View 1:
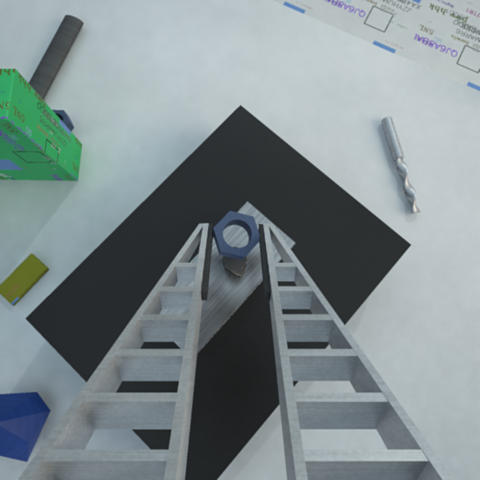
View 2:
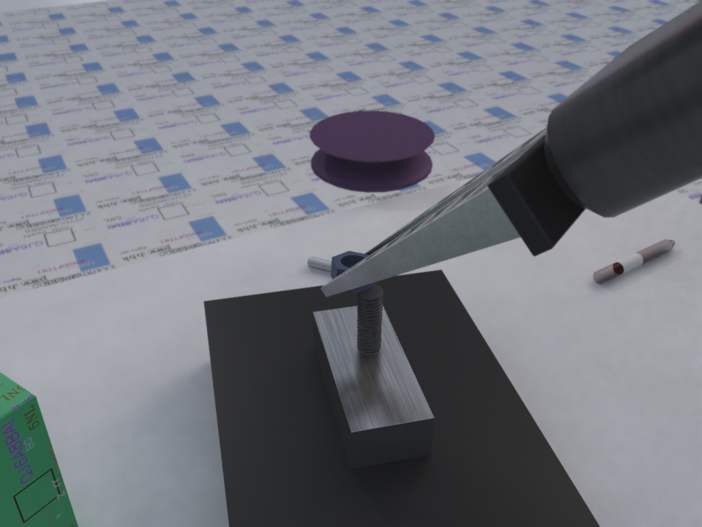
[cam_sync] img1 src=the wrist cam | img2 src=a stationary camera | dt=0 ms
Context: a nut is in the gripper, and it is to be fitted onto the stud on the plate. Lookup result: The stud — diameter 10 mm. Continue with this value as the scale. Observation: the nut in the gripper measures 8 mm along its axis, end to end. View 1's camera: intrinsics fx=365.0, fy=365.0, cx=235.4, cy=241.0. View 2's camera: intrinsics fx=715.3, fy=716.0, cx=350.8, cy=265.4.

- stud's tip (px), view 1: [234, 259]
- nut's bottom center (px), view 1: [234, 238]
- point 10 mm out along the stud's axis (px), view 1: [234, 254]
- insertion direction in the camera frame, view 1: [0.00, 0.21, 0.98]
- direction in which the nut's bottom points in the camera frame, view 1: [-0.11, 0.20, 0.97]
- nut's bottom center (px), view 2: [353, 280]
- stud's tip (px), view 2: [370, 290]
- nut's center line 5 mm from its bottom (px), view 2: [354, 269]
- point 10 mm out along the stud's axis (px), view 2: [370, 268]
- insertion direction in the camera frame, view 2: [0.00, 0.83, 0.55]
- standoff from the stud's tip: 1.1 mm
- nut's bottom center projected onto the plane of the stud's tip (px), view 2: [353, 283]
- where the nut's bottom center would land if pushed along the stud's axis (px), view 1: [234, 238]

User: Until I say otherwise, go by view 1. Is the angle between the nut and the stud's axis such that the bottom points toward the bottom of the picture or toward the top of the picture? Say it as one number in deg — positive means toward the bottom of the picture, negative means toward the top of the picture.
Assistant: 0

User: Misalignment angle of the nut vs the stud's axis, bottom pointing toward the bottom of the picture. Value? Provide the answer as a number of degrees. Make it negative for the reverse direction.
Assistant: 0

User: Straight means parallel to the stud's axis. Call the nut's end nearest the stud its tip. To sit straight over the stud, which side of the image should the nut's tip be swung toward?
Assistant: Right

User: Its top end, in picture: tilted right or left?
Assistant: right

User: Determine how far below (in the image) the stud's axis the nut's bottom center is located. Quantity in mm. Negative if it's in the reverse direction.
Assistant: -8.1

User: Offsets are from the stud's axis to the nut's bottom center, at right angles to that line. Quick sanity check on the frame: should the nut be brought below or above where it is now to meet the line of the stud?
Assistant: Below
